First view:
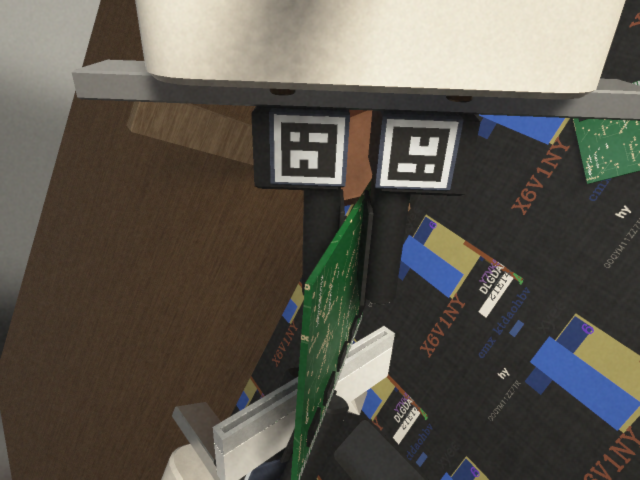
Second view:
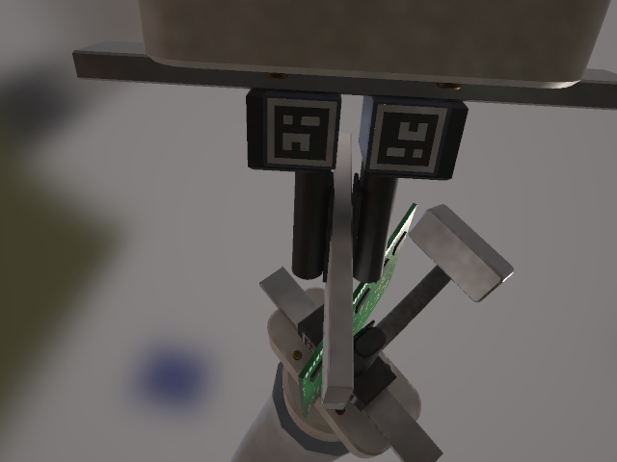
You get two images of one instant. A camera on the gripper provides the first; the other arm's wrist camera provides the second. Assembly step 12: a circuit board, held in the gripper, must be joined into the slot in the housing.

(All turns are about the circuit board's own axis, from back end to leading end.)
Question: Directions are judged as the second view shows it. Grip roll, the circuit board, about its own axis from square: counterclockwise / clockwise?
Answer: counterclockwise
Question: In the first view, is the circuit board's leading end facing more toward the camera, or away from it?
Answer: away
